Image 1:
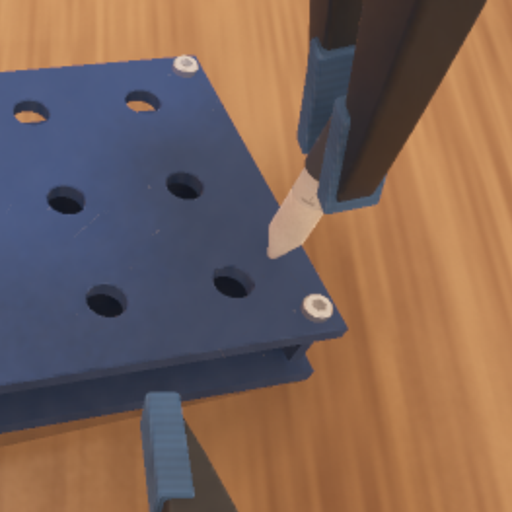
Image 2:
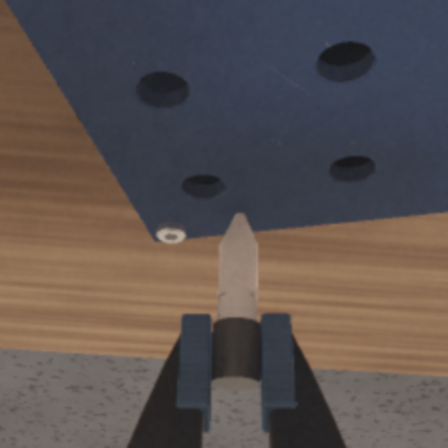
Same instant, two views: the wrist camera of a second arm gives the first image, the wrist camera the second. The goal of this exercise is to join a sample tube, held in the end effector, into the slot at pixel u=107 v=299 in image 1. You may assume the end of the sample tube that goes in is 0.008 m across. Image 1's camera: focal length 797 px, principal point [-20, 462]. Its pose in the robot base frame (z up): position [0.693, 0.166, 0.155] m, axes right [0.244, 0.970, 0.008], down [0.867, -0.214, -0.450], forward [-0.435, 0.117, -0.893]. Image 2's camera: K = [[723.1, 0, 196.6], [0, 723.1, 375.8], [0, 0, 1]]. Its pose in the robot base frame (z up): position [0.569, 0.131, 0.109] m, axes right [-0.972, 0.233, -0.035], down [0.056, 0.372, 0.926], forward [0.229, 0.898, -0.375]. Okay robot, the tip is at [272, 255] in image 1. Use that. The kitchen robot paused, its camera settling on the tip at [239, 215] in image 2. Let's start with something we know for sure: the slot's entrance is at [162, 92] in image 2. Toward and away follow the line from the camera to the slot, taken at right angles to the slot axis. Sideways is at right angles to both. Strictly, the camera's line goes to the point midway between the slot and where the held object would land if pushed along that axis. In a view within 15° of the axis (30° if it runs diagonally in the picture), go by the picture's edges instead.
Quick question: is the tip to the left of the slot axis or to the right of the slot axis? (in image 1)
Right

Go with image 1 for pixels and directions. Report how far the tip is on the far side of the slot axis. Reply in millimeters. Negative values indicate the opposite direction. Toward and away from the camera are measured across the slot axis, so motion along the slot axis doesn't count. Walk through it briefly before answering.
Image 1: tip at [272, 255], slot at [107, 299]
Image 2: tip at [239, 215], slot at [162, 92]
Let g be the gap along the axis, d the offset away from image 1's camera, and s the offset to the right in image 1
s ≈ 27.3 mm
In image 1 it looks 20.0 mm out along the axis: 0.67 g + 0.74 d - 0.09 s = 20.0
In image 2 it looks 17.2 mm across the axis (right is positive): 0.92 d - 0.39 s = 17.2
Solving: g = 0.1 mm, d = 30.3 mm
=> +30.3

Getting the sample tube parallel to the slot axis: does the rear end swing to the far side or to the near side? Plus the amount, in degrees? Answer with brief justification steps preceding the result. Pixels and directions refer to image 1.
If it were straight, the sample tube would be seen about 48° from end-on
It's seen about 48° from end-on
Its rear end leans 48 - 48 = 0°
=> 0°

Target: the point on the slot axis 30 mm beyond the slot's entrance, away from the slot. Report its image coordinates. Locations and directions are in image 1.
[146, 187]

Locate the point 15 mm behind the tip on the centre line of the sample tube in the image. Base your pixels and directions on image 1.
[304, 205]

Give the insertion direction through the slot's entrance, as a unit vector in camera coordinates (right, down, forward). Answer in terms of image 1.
[-0.09, 0.47, 0.88]

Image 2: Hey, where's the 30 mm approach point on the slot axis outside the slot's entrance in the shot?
[156, 261]

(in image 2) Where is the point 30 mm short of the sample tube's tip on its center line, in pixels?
[236, 350]

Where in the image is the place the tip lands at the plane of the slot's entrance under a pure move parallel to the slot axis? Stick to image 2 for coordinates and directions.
[239, 214]

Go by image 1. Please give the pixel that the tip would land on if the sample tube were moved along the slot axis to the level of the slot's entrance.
[271, 256]

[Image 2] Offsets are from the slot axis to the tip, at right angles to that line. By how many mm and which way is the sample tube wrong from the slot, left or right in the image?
14.4 mm right

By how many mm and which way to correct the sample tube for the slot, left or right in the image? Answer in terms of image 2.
14.4 mm left

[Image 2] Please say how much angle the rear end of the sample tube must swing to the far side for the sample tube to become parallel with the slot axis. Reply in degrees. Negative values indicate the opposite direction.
-1

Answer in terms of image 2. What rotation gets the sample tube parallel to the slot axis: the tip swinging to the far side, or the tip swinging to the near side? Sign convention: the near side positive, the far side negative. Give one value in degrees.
-1
